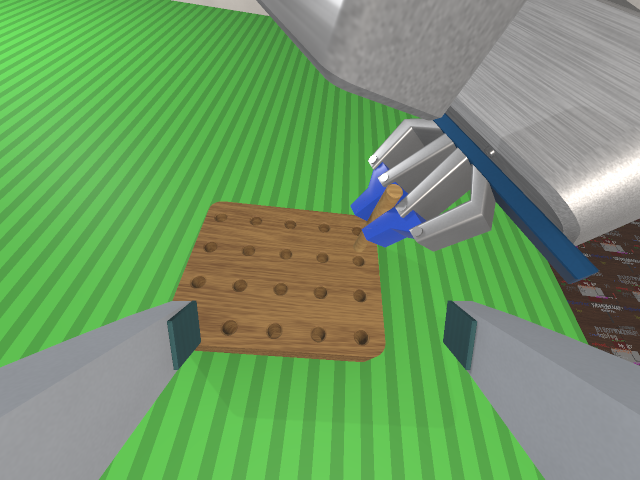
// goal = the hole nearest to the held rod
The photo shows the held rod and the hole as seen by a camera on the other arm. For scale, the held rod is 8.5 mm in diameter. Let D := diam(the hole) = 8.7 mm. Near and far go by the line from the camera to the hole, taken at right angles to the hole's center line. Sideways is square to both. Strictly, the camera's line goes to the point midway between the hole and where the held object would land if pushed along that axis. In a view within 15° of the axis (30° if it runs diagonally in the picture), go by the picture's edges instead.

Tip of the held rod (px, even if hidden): [358, 247]
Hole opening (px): [359, 260]
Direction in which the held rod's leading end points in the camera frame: [-0.13, 0.43, 0.90]
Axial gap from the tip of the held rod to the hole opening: 8.9 mm
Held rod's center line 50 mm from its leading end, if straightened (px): [378, 201]
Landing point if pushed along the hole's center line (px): [355, 253]
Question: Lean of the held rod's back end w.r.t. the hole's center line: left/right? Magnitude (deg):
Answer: Right, 4.2 degrees
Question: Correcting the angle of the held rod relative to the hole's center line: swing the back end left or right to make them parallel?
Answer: Left
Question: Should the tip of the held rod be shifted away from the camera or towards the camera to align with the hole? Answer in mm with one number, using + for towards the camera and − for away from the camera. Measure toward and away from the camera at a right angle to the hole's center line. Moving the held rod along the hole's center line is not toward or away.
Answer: 4.3
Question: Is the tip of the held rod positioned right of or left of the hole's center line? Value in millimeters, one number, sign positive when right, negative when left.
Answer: -4.4
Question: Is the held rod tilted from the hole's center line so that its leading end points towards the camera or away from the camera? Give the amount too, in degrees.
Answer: Away, 5.2 degrees
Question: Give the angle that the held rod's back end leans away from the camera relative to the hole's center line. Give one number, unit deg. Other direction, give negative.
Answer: -5.2
